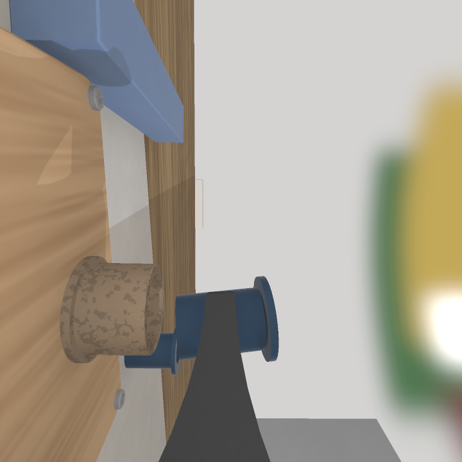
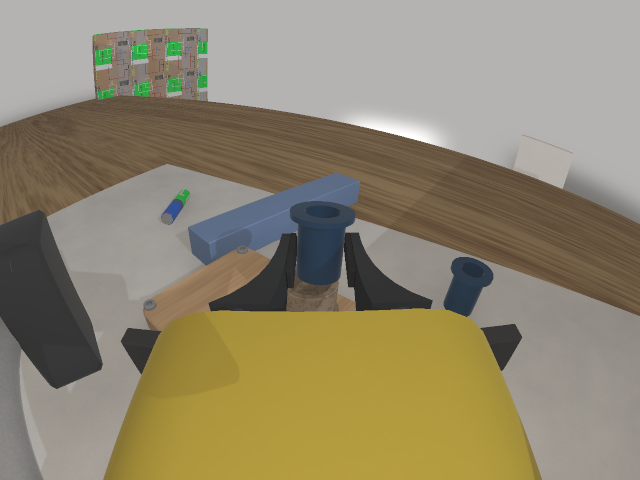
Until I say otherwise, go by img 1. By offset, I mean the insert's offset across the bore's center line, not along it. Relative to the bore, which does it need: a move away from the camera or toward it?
toward
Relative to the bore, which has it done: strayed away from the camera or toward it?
away
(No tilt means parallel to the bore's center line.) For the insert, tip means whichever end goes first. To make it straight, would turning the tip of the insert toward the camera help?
No
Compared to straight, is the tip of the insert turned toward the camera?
Yes
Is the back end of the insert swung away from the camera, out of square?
Yes
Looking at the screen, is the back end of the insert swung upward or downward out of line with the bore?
upward
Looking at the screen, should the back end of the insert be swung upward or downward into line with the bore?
downward
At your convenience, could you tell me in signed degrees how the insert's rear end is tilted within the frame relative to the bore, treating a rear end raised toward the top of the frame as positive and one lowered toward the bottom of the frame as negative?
+7°
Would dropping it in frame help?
No
